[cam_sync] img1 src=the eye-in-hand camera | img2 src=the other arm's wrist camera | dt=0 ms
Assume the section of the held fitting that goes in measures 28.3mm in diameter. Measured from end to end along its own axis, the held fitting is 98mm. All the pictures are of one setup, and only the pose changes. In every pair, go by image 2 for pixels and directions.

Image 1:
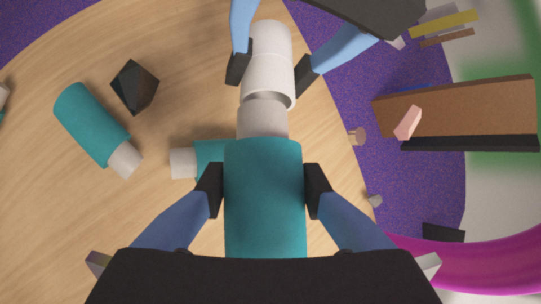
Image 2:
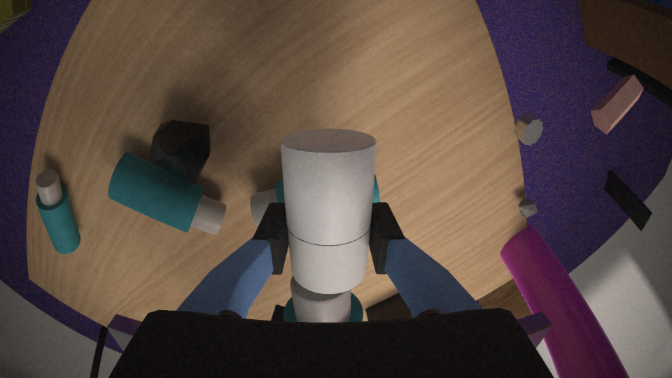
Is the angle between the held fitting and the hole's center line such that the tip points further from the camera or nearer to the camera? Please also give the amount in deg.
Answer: further, 1 degree
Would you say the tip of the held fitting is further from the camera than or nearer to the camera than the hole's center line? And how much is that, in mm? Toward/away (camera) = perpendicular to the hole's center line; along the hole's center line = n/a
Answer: nearer, 1.9 mm
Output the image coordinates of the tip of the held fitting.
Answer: [320, 279]
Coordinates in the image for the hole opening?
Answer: [328, 267]
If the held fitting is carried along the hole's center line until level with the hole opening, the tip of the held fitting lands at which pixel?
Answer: [319, 270]
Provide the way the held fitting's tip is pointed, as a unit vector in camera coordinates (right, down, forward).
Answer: [-0.02, -0.91, -0.41]

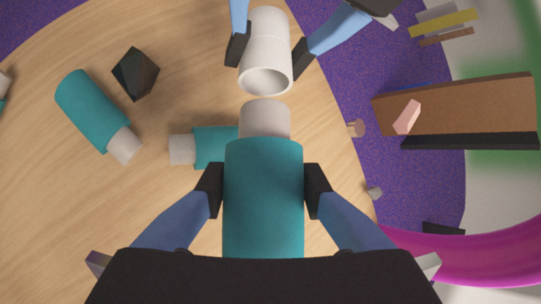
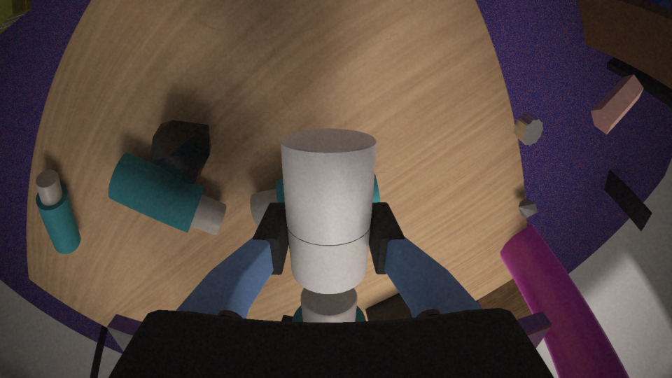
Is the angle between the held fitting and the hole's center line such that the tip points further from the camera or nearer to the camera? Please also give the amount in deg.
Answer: 0 degrees
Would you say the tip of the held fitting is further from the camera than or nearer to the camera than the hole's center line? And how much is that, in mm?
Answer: 0.0 mm
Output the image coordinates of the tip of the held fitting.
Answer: [328, 294]
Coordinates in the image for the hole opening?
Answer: [328, 267]
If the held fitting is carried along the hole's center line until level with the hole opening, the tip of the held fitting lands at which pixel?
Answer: [328, 267]
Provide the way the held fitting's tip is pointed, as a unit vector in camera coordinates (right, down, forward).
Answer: [0.02, -0.91, -0.42]

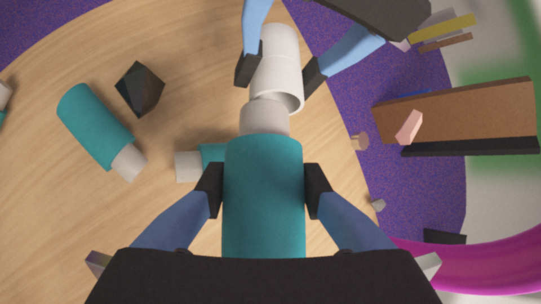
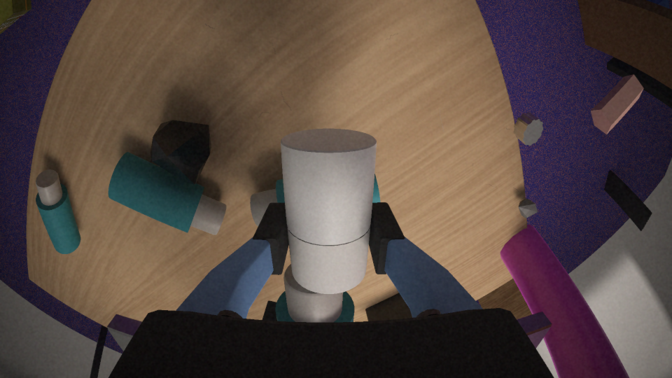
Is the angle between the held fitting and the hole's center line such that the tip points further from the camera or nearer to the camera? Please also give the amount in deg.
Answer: further, 2 degrees
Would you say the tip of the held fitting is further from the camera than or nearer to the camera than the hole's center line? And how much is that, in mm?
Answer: further, 1.7 mm
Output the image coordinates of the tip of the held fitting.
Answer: [313, 273]
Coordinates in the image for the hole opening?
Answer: [328, 267]
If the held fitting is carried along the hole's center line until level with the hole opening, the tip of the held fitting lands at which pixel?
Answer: [313, 265]
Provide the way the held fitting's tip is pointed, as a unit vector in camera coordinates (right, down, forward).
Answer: [0.02, -0.92, -0.38]
